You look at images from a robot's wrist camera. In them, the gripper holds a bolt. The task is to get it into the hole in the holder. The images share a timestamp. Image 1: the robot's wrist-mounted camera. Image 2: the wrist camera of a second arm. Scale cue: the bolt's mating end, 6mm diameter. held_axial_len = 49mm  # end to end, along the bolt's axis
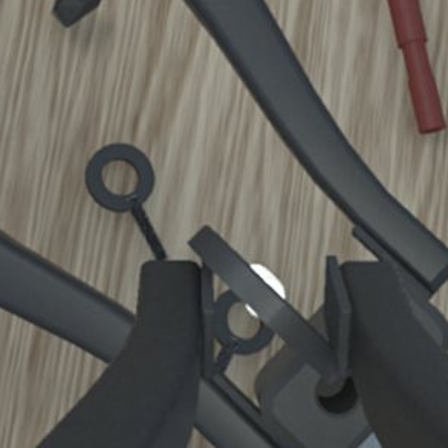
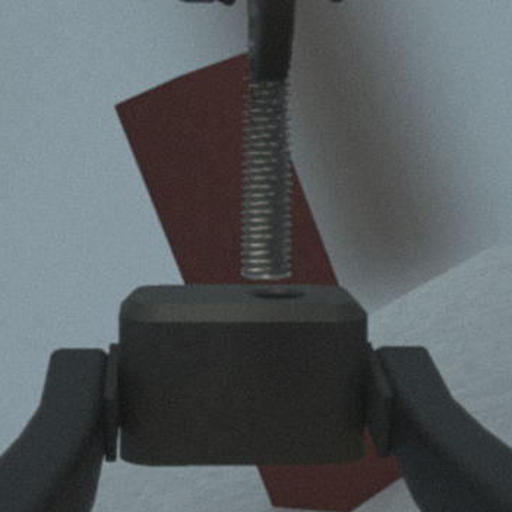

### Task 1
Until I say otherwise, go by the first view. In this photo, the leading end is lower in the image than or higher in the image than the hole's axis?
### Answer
higher

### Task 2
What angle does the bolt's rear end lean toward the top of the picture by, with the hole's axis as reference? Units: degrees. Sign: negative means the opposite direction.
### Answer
0

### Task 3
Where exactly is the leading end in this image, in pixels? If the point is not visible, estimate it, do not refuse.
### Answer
(254, 283)

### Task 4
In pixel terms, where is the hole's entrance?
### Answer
(338, 393)

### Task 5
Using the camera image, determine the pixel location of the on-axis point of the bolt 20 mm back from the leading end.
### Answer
(261, 293)

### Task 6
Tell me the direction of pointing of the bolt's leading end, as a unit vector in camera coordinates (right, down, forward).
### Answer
[-0.09, 0.04, 1.00]

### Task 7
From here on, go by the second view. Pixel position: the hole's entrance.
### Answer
(277, 293)

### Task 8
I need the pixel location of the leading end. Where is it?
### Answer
(266, 275)

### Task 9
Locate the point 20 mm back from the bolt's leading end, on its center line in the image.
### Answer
(268, 104)

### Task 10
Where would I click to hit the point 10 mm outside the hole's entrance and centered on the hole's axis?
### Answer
(278, 220)

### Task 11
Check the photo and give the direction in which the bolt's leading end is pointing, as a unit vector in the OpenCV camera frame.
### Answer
[-0.01, 0.99, 0.14]

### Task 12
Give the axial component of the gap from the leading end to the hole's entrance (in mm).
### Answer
6

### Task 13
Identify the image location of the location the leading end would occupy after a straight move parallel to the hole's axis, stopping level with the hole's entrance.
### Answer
(265, 329)

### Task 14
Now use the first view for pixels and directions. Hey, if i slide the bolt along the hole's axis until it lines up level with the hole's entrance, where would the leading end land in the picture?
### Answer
(252, 280)
